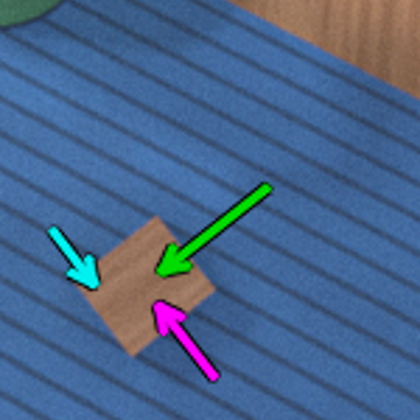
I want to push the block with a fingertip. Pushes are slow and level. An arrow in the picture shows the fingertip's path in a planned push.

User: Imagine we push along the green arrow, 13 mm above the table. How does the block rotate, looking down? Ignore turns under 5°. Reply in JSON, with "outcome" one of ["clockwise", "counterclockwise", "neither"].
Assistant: {"outcome": "neither"}
